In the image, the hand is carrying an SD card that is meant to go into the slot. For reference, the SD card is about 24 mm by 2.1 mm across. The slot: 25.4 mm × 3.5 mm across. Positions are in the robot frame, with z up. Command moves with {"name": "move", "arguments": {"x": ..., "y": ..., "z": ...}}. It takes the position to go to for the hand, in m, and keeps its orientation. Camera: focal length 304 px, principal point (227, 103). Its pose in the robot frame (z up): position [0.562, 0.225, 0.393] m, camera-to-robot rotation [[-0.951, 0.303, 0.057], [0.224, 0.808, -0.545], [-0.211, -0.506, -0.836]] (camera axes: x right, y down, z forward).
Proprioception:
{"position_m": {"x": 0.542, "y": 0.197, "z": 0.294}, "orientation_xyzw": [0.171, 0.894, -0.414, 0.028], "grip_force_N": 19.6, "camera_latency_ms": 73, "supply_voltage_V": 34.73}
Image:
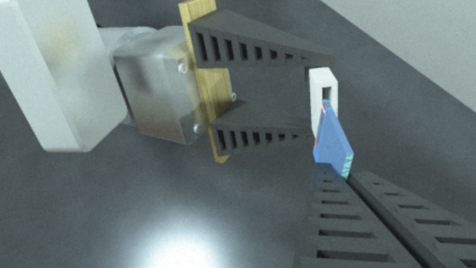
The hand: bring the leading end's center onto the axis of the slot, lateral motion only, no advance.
{"name": "move", "arguments": {"x": 0.538, "y": 0.197, "z": 0.296}}

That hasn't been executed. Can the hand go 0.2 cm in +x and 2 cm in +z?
{"name": "move", "arguments": {"x": 0.544, "y": 0.197, "z": 0.314}}
